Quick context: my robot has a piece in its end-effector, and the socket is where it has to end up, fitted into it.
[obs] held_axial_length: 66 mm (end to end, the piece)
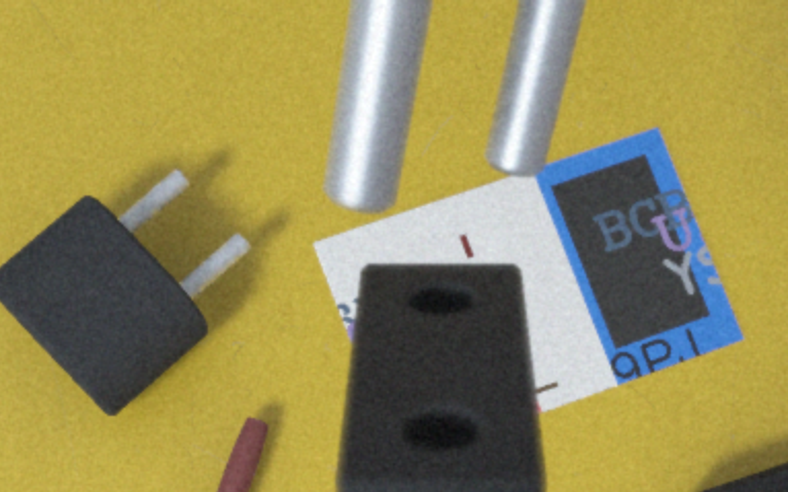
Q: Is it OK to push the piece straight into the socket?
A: Not yet. Tilt the piece's tail end 12° left and 6° toward the camera, pivoting on its tip. Turn it 34° counterclockwise, as seen from its tail end. Then push it straight in.
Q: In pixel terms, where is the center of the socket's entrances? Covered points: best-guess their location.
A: [441, 356]
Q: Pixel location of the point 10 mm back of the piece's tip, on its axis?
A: [476, 21]
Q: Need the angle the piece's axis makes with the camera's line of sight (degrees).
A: 75°
